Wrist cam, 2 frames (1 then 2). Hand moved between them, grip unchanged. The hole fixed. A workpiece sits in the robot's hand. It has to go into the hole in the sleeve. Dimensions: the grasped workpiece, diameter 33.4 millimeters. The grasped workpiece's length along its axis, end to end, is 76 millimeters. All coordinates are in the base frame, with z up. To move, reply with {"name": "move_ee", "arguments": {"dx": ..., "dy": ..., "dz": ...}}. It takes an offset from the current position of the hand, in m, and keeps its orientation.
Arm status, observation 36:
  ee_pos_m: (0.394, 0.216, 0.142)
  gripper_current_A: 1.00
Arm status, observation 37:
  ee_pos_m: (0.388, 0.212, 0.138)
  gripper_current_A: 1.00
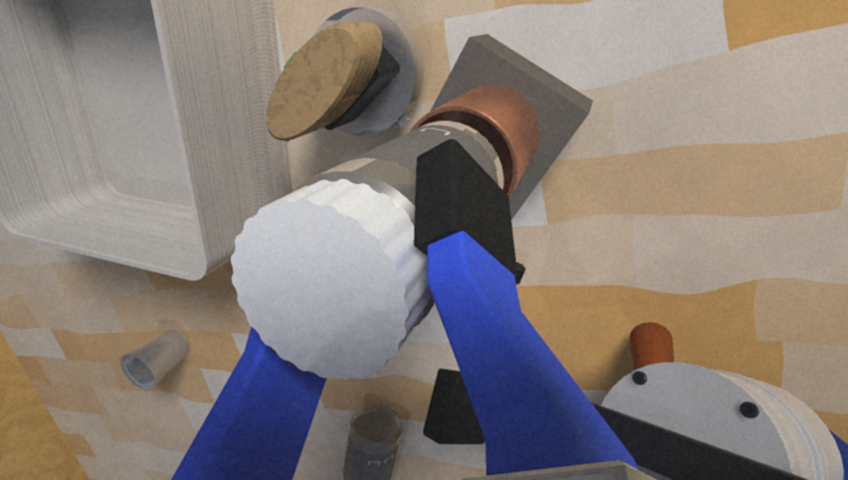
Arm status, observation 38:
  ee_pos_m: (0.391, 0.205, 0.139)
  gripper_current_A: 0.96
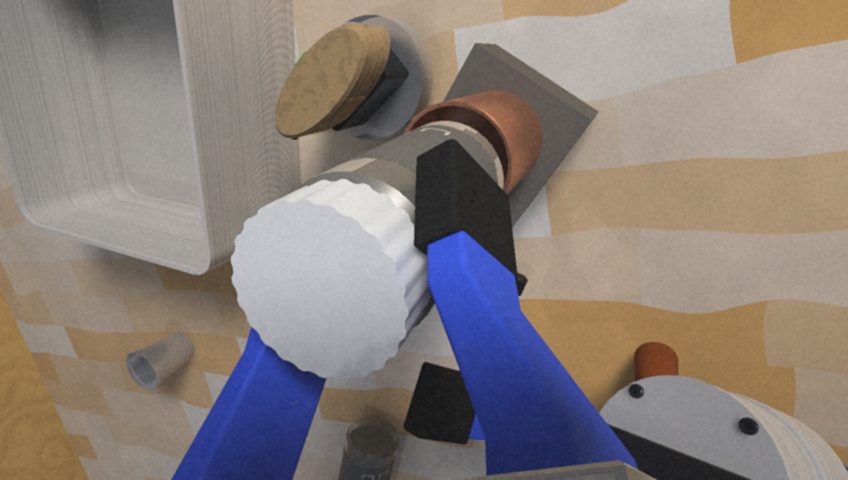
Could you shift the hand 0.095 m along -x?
{"name": "move_ee", "arguments": {"dx": -0.095, "dy": 0.000, "dz": 0.000}}
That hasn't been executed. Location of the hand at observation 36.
(0.394, 0.216, 0.142)
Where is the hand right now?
(0.391, 0.205, 0.139)
